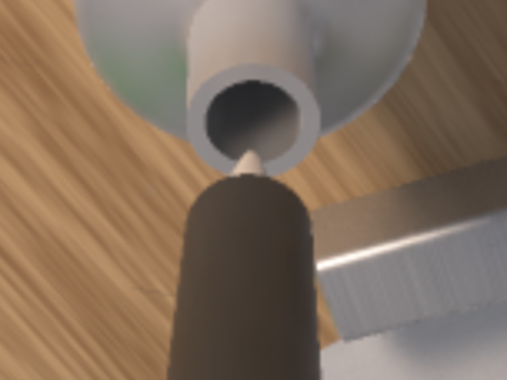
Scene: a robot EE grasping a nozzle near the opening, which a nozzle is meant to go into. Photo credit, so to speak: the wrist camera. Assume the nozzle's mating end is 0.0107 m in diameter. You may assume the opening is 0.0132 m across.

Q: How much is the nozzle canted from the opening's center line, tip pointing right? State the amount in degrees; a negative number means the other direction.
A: 1

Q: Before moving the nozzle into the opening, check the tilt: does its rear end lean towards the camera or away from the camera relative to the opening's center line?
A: towards

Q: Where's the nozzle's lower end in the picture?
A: (250, 159)

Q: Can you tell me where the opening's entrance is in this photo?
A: (253, 122)

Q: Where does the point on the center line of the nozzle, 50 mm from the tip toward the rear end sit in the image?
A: (245, 332)

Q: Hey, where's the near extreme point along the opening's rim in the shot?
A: (251, 80)

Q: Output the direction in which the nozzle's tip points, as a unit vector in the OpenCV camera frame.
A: [0.04, -0.32, 0.95]

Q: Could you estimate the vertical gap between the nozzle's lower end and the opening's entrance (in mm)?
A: 8.8 mm

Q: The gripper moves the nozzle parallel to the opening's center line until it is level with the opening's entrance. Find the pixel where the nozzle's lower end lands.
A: (249, 124)

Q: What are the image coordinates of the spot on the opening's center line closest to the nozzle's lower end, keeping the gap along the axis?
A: (254, 157)

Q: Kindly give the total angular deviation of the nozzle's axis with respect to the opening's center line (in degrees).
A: 11 degrees
